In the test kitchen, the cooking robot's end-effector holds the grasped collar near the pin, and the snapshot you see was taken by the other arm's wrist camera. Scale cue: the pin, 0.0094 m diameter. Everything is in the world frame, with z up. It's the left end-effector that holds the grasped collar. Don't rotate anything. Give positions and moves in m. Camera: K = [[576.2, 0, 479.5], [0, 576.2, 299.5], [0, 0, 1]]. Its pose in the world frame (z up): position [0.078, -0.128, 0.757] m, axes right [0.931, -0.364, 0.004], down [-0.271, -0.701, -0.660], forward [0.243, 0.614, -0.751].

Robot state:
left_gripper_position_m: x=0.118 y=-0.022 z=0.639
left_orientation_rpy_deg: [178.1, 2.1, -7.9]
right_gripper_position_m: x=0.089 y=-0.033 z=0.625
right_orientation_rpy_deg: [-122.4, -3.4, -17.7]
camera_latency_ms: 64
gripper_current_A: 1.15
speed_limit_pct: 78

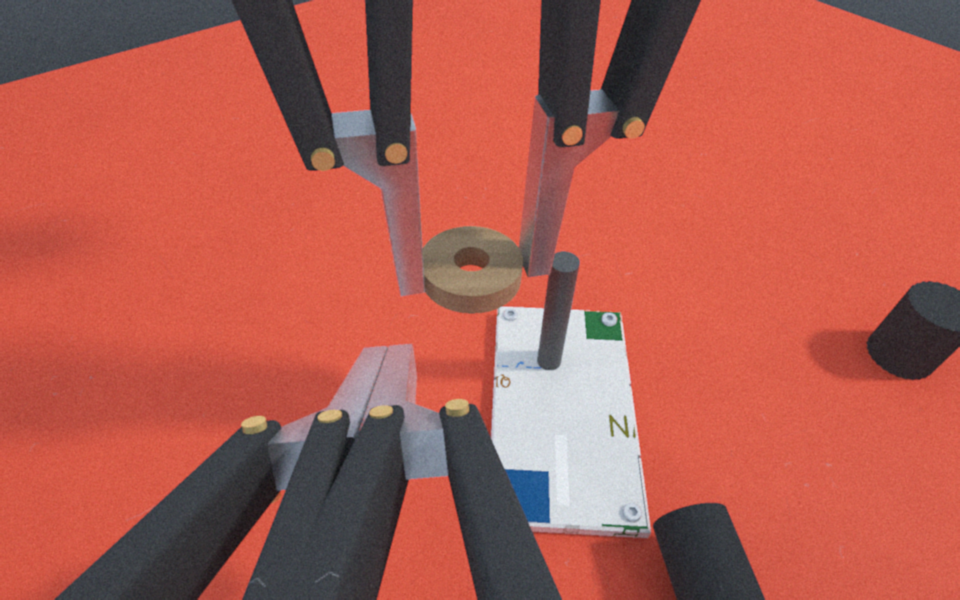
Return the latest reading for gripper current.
1.15 A
